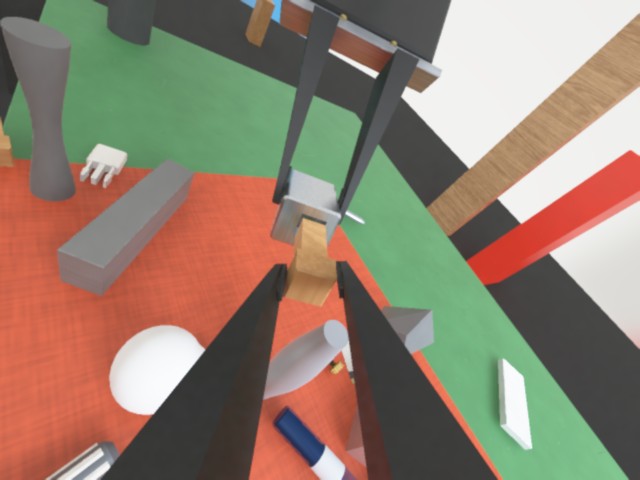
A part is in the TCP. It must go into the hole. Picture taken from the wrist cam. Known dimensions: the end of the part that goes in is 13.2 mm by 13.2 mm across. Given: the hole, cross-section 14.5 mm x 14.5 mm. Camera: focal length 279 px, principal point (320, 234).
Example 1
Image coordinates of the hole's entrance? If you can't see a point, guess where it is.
(309, 228)
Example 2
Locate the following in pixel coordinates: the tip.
(310, 231)
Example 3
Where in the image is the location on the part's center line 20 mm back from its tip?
(309, 253)
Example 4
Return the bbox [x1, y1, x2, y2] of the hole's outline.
[293, 213, 326, 243]
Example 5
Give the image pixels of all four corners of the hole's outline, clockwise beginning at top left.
(302, 213), (326, 222), (317, 243), (293, 235)
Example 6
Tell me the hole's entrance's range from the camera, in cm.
15.8 cm
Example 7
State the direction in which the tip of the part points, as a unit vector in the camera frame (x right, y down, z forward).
[-0.02, -0.56, 0.83]
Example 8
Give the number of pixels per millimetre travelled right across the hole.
1.8
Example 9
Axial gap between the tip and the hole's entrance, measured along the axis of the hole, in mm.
2.7 mm
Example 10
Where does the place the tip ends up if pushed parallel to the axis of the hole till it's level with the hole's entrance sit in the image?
(310, 229)
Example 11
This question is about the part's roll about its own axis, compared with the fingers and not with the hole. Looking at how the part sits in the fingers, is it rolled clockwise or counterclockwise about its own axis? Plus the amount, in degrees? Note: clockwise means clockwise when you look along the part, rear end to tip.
24 degrees clockwise
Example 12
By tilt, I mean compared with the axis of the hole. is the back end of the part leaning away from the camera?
yes
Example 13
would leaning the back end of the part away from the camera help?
no
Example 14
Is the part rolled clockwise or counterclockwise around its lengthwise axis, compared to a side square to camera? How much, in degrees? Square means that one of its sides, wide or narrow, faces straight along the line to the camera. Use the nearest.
20 degrees clockwise
